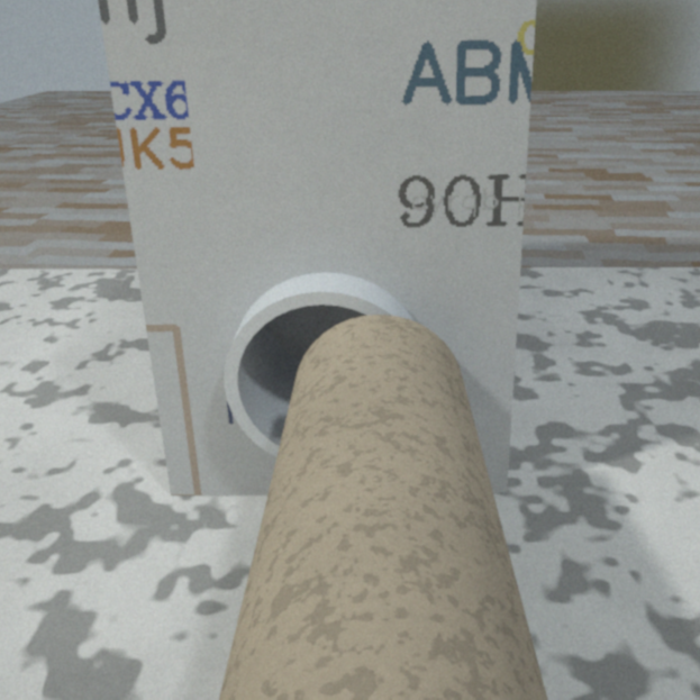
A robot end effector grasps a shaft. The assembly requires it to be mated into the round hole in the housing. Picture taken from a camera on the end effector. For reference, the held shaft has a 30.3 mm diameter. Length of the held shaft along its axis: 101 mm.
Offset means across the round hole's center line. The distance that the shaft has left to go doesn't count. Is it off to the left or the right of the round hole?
right

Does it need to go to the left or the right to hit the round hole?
left

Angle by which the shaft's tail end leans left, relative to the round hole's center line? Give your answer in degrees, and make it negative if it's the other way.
-0.5

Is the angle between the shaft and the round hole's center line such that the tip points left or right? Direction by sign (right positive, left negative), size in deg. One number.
-0.5

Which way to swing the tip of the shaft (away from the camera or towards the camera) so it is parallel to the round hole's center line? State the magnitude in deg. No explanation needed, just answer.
towards, 4.2°

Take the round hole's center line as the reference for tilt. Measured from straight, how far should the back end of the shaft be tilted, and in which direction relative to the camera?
4.2°, away from the camera
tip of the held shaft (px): [379, 394]
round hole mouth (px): [325, 385]
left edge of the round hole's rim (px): [237, 377]
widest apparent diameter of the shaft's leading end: 169 px
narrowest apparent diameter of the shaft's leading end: 153 px
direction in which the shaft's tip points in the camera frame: [-0.01, -0.31, 0.95]
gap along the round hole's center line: 3.0 mm
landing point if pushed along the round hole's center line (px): [379, 385]
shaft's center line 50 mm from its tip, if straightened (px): [374, 609]
